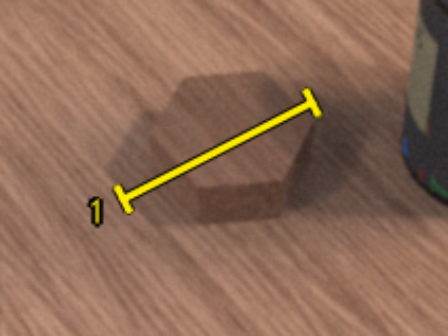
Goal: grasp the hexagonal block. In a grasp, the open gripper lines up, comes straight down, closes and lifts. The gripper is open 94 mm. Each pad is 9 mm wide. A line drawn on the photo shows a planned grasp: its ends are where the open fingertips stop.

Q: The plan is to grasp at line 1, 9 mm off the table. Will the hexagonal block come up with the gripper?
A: Yes
